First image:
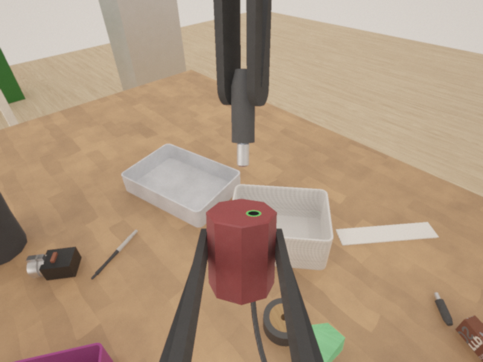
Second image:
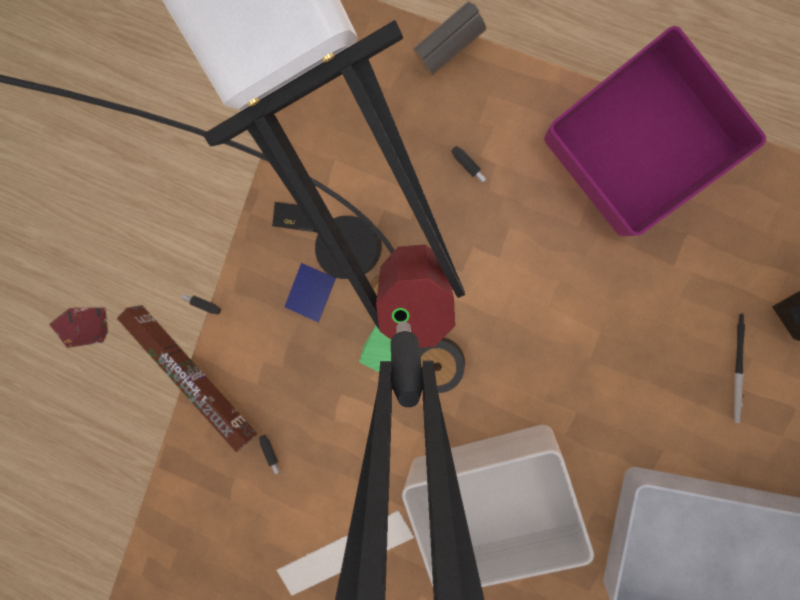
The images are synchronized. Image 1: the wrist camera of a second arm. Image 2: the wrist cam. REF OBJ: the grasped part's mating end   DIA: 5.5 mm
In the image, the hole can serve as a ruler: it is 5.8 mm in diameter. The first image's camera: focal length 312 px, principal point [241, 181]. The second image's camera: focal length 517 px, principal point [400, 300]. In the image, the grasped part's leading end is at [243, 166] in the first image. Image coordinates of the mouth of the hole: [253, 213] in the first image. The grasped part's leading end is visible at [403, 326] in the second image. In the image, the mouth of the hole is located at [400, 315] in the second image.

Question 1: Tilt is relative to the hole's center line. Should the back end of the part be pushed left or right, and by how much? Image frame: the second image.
Left, 2.4°

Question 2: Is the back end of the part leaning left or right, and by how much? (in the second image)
Right, 2.4°

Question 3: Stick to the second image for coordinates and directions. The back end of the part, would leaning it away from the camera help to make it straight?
No

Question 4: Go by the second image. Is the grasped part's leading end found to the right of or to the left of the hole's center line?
right

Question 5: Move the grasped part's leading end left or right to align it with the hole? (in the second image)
left

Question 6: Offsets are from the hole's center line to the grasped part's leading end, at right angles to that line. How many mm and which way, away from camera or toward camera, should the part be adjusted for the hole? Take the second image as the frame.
9.4 mm away from the camera.
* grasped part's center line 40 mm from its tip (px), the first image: [243, 74]
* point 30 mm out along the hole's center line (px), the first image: [254, 155]
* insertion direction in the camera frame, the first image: [0.00, 0.95, 0.31]
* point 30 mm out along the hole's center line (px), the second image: [400, 351]
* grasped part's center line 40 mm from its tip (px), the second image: [408, 395]
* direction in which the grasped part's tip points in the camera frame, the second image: [-0.03, -0.51, 0.86]
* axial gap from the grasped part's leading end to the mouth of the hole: 27.0 mm
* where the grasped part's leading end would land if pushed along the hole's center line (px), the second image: [403, 296]
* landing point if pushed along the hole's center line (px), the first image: [243, 219]

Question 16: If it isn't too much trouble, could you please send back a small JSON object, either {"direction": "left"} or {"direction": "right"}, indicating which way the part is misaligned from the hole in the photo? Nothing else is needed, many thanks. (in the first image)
{"direction": "left"}

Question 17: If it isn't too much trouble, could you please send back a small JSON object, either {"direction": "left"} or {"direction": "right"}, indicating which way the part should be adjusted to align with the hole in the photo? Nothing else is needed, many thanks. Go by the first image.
{"direction": "right"}
